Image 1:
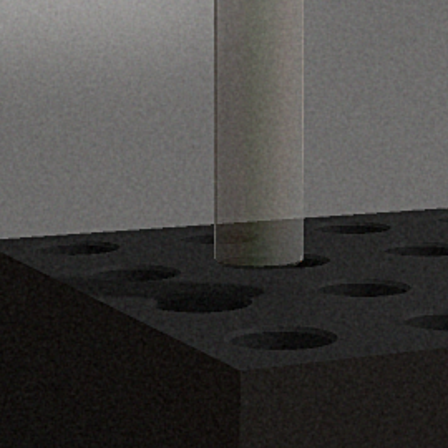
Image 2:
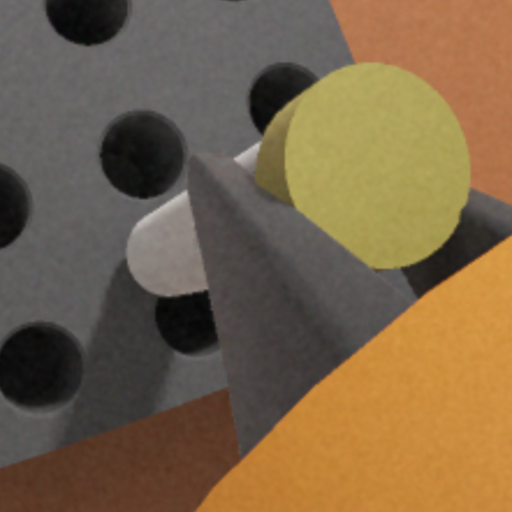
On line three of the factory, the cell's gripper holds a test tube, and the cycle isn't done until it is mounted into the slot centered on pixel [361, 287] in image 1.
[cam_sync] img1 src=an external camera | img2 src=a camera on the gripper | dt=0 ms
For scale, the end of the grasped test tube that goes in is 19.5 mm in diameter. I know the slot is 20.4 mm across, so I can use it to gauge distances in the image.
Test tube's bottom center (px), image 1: (258, 262)
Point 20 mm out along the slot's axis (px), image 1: (362, 199)
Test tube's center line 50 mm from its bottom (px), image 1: (259, 34)
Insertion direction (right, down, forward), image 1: [-0.01, 1.00, 0.10]
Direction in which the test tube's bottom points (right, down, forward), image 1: [-0.01, 1.00, 0.10]
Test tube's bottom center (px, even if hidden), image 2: (167, 253)
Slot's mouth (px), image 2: (143, 155)
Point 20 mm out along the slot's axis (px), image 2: (159, 138)
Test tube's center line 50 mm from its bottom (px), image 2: (226, 229)
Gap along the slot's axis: 7 mm
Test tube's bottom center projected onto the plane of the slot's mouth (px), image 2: (161, 255)
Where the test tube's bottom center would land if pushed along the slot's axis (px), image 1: (258, 293)
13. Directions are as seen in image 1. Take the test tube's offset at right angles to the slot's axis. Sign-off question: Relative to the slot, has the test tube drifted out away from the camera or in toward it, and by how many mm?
In toward the camera, 7 mm
